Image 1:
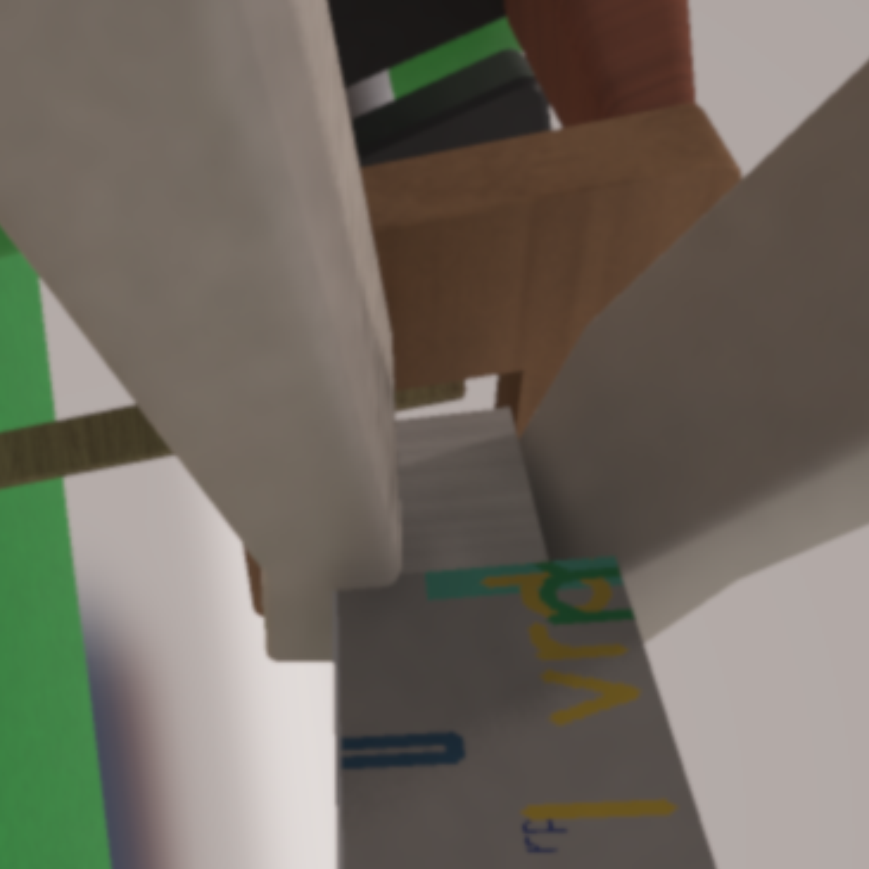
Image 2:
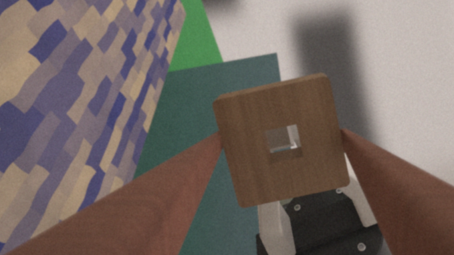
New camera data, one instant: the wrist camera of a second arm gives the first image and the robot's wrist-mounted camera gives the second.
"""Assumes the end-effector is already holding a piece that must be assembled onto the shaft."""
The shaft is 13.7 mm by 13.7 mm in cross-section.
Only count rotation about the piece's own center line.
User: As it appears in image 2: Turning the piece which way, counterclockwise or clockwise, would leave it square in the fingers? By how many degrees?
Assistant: Clockwise, 11.6°

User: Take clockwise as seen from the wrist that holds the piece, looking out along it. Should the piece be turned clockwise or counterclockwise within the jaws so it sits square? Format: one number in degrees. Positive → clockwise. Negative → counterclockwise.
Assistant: +11.6

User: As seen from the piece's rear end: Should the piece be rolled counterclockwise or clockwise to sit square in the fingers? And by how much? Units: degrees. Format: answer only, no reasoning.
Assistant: Clockwise, 11.6°

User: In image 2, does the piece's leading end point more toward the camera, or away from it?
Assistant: Away
